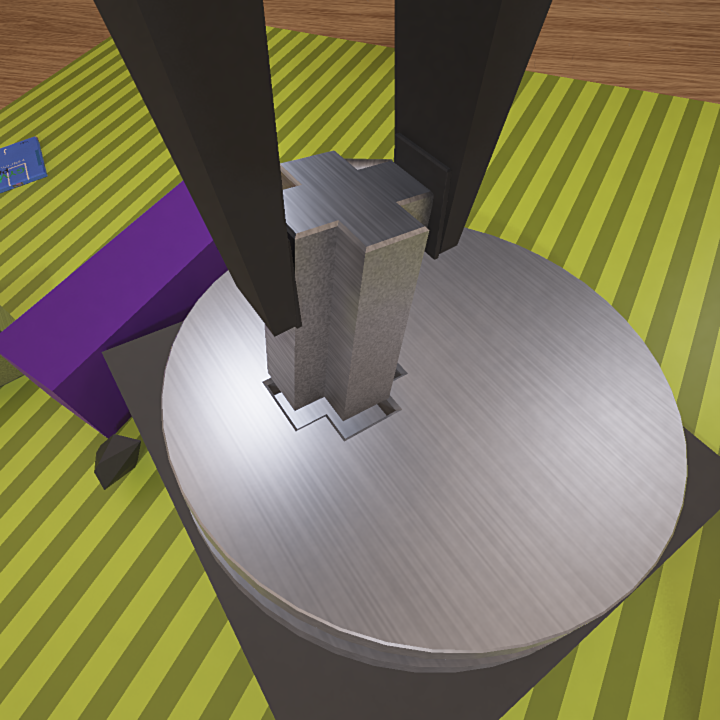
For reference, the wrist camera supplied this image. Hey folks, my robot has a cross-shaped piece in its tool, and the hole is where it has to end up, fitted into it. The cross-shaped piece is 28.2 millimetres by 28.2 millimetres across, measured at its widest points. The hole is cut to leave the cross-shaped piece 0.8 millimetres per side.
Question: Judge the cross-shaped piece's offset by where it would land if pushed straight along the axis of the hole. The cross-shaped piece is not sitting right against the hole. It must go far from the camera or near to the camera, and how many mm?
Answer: Near to the camera, by 1 mm.
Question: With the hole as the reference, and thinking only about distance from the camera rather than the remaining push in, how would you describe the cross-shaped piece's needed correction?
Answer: Closer to the camera
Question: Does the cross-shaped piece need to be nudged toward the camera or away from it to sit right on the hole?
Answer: Toward it
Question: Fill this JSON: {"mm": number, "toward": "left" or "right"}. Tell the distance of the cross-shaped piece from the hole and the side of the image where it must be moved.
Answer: {"mm": 1, "toward": "right"}
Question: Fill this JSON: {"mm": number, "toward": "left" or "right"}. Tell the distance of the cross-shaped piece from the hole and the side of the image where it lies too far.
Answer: {"mm": 1, "toward": "left"}
